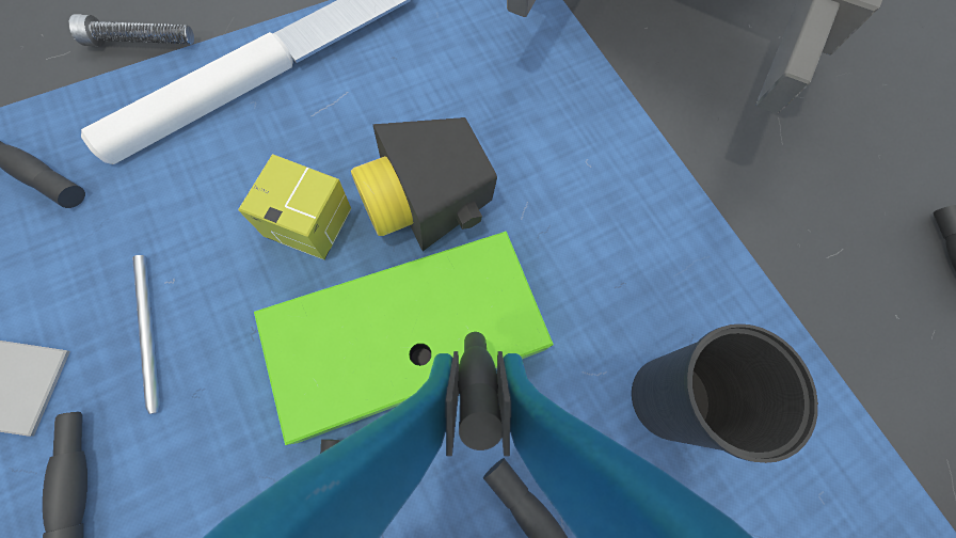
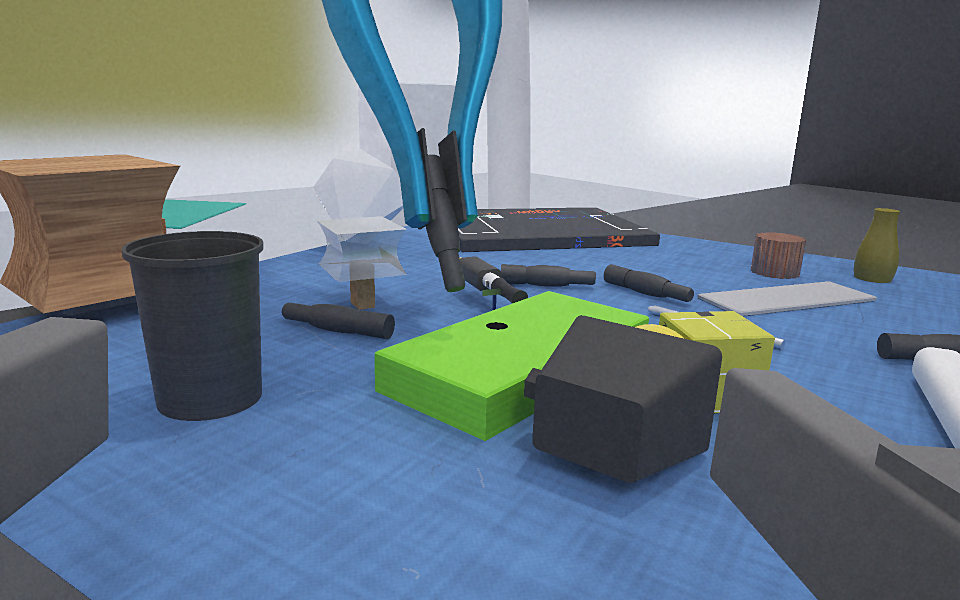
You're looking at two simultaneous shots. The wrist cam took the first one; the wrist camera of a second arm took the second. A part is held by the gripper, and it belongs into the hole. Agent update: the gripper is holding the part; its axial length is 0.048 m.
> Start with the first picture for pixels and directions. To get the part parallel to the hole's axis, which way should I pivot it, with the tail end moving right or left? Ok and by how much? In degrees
right, 2 degrees

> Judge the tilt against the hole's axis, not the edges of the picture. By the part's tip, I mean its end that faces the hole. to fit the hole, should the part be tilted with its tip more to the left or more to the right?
left

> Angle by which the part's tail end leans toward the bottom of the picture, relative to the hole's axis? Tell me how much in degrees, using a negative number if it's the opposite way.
34

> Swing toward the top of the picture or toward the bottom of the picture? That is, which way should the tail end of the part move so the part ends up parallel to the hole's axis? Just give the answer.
up

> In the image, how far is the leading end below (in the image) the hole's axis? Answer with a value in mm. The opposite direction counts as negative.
-2

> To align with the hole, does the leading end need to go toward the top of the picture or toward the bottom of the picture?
down
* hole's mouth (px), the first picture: (420, 354)
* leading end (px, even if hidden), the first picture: (474, 340)
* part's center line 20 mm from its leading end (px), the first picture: (476, 370)
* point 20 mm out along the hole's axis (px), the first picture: (417, 345)
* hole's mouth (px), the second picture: (496, 325)
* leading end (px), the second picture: (456, 289)
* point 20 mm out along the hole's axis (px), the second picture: (498, 272)
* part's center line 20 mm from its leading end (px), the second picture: (443, 234)
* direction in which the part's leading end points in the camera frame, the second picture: [0.22, 0.95, -0.23]
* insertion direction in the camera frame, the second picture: [-0.03, 0.95, 0.30]
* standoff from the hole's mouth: 17 mm
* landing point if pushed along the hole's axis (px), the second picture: (455, 335)
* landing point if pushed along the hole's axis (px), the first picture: (471, 348)

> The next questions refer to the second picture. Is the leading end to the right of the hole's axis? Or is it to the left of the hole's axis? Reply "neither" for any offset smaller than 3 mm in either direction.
left

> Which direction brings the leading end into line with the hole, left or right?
right

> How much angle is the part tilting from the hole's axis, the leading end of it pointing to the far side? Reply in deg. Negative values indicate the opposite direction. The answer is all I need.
-31

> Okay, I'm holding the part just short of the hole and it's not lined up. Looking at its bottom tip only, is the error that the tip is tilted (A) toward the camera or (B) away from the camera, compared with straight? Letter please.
A

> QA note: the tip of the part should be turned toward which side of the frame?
Left
